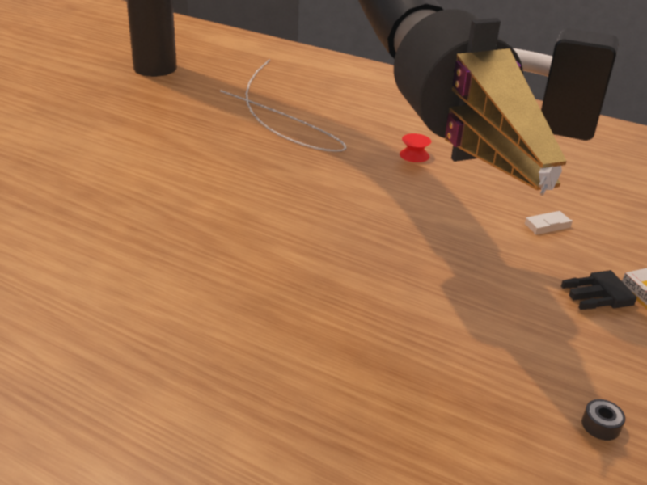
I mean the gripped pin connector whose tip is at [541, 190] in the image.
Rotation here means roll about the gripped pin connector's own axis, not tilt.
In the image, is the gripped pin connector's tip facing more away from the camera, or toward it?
toward
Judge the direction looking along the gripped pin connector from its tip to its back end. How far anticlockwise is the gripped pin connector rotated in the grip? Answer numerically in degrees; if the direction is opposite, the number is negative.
20
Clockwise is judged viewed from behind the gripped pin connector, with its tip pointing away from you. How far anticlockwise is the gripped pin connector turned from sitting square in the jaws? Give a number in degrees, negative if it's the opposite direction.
-20
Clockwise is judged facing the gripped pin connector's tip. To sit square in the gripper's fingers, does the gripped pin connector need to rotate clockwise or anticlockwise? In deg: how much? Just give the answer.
clockwise, 20 deg
